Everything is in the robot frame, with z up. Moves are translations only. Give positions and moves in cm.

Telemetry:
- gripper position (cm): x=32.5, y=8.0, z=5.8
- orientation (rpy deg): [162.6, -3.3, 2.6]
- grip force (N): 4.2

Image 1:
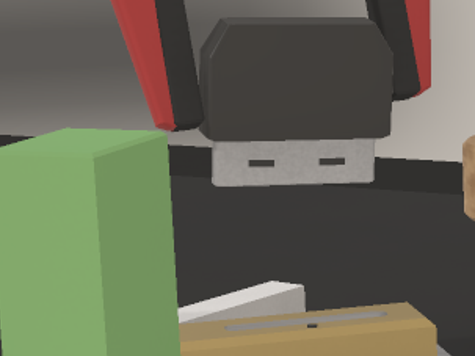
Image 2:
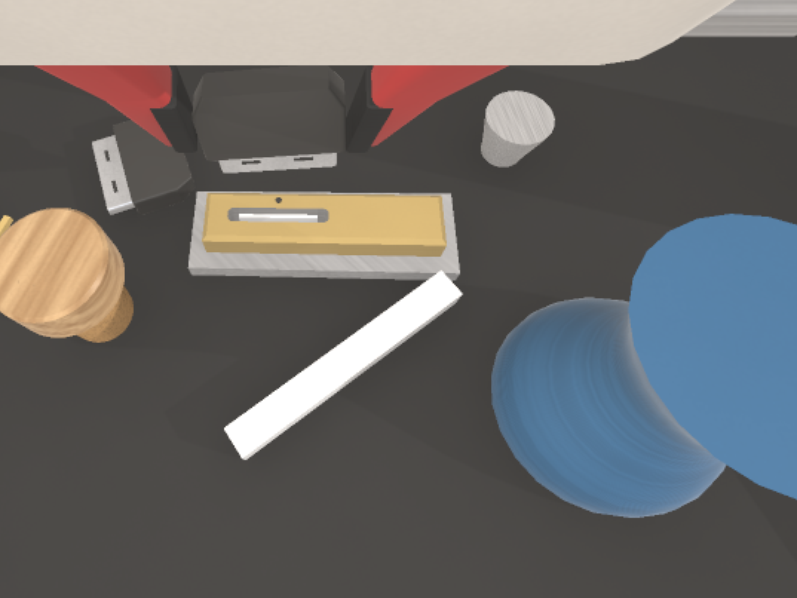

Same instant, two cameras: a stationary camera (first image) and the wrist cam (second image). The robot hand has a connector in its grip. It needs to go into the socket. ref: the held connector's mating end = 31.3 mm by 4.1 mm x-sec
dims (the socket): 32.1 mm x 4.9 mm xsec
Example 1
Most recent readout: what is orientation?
[162.6, -3.3, 2.6]
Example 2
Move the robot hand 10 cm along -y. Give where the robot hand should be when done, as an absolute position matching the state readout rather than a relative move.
x=32.5, y=-2.0, z=5.8
